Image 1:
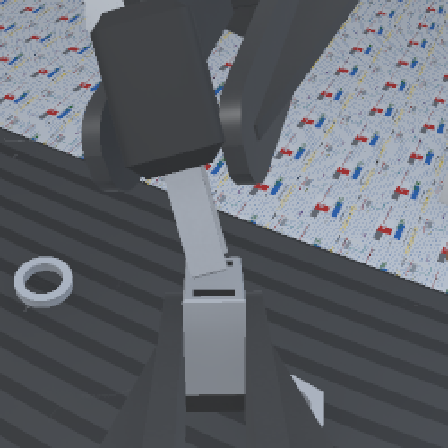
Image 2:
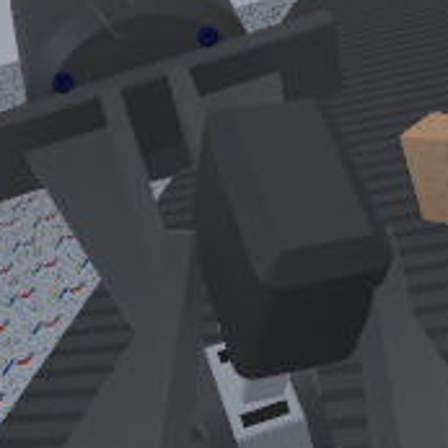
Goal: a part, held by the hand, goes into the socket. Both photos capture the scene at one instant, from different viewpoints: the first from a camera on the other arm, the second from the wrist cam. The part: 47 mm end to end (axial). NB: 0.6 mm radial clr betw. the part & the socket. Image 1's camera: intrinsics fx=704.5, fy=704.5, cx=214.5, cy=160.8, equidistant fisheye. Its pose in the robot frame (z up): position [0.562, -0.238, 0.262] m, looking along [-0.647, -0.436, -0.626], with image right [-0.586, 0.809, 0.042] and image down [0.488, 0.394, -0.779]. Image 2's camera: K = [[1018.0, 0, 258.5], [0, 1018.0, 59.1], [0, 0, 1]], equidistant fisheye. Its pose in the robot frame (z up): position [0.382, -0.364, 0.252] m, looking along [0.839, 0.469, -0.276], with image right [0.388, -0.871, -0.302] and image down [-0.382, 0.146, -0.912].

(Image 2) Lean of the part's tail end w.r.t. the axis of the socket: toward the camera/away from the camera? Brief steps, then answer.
Tip at (249, 360)
30 mm back along its center line: (278, 251)
If it were straight, that would be at (212, 233)
The difference has a component of 28.6 px toward the camera
At about 5.73 px/mm, that's 28.6 / 5.73 = 5.0 mm
Its tail end leans asin(5.0 / 30) = 10° that way, so its tip points away from the camera
Answer: toward

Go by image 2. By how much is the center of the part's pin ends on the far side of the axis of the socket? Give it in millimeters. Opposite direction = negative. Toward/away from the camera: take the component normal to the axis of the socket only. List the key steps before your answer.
Image 2: tip at (249, 360), socket at (252, 381)
Image 1: tip at (210, 265), socket at (213, 277)
Let g be the gap along the axis, d the offset away from image 2's camera, and s the offset to the right in image 2
s ≈ 0.4 mm
In image 2 it looks 3.2 mm out along the axis: 0.56 g + 0.83 d = 3.2
In image 1 it looks 2.2 mm out along the axis: 0.9 g - 0.43 d + 0.02 s = 2.2
Solving: g = 3.2 mm, d = 1.7 mm
Answer: 1.7

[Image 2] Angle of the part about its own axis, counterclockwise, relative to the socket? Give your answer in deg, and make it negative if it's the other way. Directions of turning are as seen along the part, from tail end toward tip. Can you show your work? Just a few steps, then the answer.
Across its tip, its midline runs from (229, 364) to (268, 356)
Matched to the socket, that would run from (229, 364) to (268, 356)
So it's rolled about 0°
Answer: 0

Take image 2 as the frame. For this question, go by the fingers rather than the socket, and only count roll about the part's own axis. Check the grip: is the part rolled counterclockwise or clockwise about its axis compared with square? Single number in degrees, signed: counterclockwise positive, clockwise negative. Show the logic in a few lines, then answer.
Across its tip, its midline runs from (229, 364) to (268, 356)
Square in the fingers, that would run from (228, 359) to (269, 362)
So it's rolled about 17° counterclockwise
Answer: 17

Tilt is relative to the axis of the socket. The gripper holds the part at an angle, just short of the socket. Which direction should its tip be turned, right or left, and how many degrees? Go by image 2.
Right, 15 degrees

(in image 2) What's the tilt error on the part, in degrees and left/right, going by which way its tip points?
15° left
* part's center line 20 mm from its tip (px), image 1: (181, 157)
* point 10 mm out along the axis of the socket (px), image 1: (212, 226)
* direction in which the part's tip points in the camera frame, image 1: [0.25, 0.96, 0.09]
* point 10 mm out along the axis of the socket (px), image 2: (242, 345)
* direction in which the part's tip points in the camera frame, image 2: [-0.13, 0.70, 0.70]
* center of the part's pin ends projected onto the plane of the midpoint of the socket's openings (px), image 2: (252, 372)
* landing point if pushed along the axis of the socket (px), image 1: (211, 281)

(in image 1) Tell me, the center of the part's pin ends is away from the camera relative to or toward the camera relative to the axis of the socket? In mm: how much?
1.7 mm toward

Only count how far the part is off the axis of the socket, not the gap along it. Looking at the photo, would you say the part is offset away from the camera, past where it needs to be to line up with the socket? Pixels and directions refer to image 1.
No

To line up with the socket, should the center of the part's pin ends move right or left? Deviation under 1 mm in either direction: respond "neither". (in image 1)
neither

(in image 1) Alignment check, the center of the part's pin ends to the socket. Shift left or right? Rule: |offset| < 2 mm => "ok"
ok

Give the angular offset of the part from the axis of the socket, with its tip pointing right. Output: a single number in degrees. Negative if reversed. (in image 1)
14

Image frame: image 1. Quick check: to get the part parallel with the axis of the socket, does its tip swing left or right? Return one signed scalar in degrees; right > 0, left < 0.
-14
